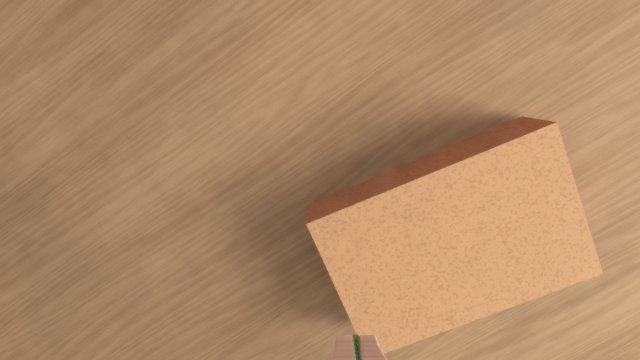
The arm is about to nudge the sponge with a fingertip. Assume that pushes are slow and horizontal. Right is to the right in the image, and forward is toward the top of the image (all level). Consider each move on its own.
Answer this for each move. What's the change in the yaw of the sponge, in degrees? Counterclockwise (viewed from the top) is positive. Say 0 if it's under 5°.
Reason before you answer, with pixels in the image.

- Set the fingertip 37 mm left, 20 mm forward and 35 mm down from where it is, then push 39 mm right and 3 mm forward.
Center of mass: (446, 236)
Path: (267, 251) to (354, 246)
Looking along the push, its line passes 1 mm left of the center of mass.
That leaves almost no lever to turn it.
Answer: 0

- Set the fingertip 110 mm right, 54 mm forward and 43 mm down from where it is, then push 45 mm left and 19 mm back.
Center of mass: (446, 236)
Path: (603, 173) to (496, 215)
The line of the push goes through the center of mass.
That leaves almost no lever to turn it.
Answer: 0
